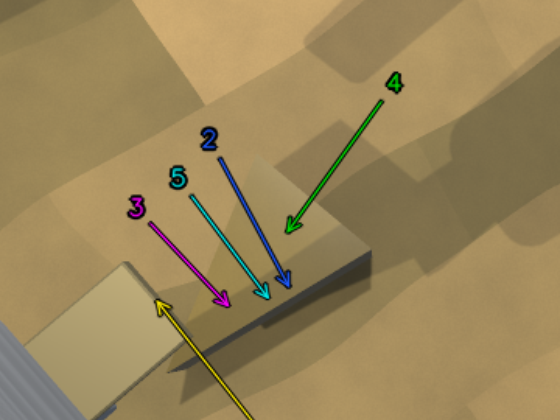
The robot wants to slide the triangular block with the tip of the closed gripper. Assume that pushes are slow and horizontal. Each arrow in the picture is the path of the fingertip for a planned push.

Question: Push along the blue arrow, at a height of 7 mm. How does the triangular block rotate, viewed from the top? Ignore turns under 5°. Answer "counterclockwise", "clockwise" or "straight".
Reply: clockwise
